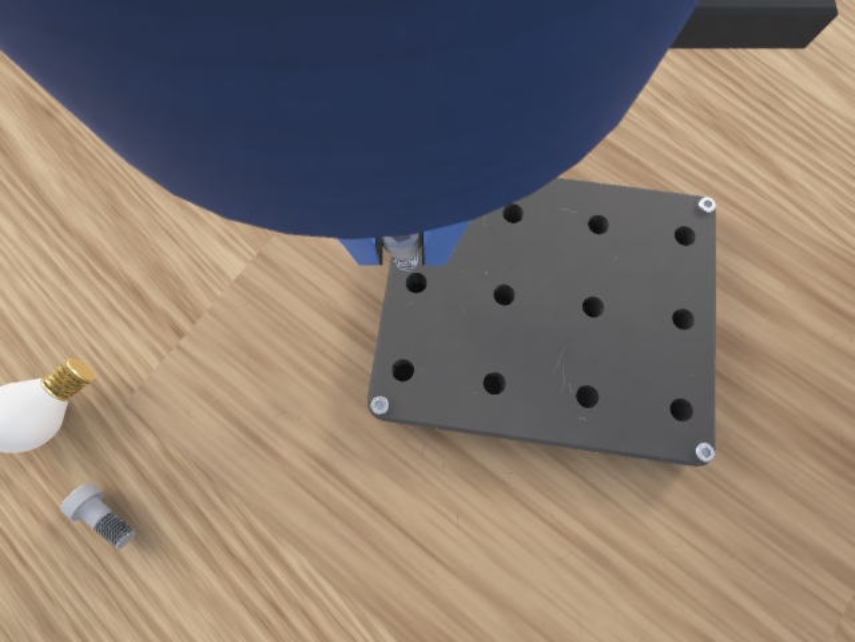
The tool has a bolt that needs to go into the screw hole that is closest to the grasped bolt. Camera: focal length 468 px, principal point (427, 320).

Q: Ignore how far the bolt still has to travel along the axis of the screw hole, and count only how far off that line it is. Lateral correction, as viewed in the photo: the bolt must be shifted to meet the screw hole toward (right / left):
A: Right
